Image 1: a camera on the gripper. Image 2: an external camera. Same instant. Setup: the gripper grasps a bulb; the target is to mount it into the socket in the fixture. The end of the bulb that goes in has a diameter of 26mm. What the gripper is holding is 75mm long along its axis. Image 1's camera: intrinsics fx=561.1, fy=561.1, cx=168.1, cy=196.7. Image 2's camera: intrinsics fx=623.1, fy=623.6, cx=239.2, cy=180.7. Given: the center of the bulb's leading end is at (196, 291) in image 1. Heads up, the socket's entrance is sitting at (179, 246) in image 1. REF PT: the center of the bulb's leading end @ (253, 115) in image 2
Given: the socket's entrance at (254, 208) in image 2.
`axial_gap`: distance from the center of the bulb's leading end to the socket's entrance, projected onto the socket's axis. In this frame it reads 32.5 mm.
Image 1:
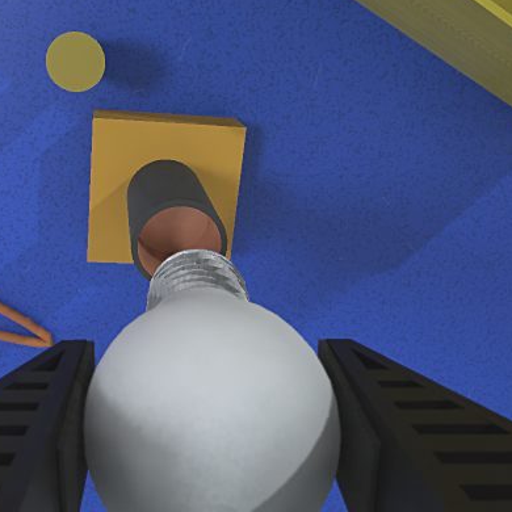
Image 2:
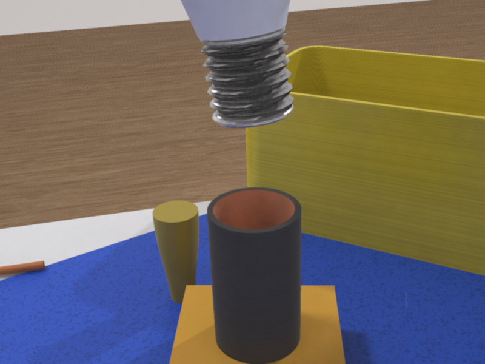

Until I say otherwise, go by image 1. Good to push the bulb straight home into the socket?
Not yet. Swing the bulb's rear end 5° right and 5° to the far side, pivoting on its leading end. Move the bulb 0.9 mm left. Then slide it straight in.
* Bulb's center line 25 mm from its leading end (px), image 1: (201, 338)
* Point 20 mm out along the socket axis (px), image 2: (252, 153)
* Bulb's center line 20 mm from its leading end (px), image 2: (244, 50)
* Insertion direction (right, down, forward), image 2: [0.04, 0.90, 0.44]
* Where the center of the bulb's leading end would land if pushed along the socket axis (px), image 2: (256, 207)
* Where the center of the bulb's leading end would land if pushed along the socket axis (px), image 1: (181, 244)
